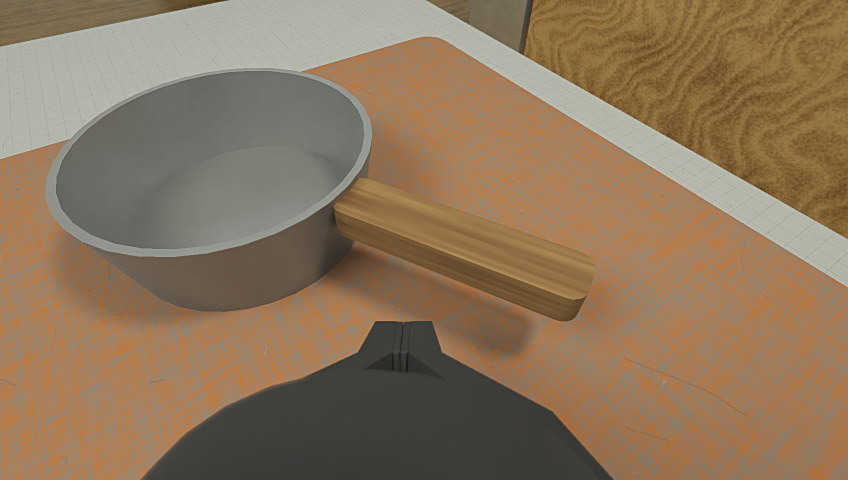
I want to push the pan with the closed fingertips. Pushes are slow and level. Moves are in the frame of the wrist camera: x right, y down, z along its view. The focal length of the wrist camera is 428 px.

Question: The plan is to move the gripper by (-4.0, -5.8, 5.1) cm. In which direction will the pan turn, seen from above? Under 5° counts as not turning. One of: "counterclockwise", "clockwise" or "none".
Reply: counterclockwise

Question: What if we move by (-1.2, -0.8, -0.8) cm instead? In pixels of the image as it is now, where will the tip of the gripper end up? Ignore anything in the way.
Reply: (360, 321)
